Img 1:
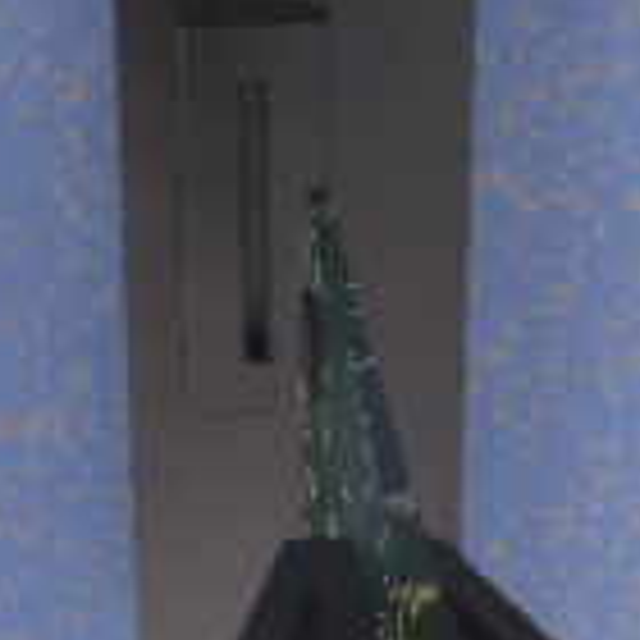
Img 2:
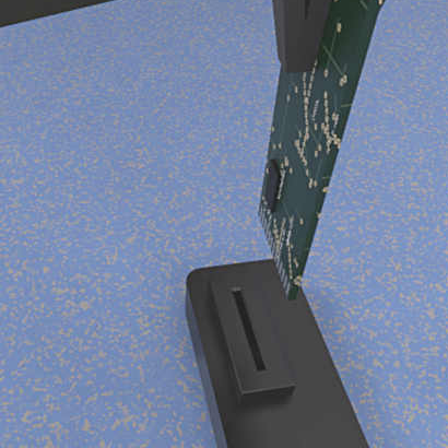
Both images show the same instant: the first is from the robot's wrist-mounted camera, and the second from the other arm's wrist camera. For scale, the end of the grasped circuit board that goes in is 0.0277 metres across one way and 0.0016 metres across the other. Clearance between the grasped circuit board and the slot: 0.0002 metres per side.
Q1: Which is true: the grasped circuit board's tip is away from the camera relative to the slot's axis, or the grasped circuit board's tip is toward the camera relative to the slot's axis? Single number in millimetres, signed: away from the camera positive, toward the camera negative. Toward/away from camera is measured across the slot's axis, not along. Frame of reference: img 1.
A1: 1.7

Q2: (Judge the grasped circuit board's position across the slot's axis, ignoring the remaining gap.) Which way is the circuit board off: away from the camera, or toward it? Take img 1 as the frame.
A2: away

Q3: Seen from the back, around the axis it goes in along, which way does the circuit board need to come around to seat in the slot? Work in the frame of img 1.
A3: Counterclockwise

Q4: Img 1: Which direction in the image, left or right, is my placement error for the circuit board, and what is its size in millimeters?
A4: Right, 1.7 mm

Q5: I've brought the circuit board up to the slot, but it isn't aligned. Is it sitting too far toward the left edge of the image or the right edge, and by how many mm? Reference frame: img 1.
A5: The right edge, 1.7 mm
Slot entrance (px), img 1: x=257, y=225
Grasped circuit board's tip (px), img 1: x=310, y=343
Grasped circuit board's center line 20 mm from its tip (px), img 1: x=331, y=442
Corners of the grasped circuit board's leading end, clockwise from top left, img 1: x=306, y=187, x=325, y=187, x=315, y=490, x=297, y=490
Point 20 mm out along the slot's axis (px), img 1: x=276, y=295
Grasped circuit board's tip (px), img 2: x=275, y=254
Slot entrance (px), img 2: x=249, y=326
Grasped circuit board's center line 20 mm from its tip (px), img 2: x=290, y=182
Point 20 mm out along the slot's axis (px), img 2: x=259, y=278
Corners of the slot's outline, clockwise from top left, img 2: x=233, y=289, x=240, y=288, x=266, y=367, x=258, y=369
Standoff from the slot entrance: 29.0 mm
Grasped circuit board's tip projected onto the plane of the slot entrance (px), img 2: x=257, y=329
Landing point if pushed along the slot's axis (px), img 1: x=279, y=236
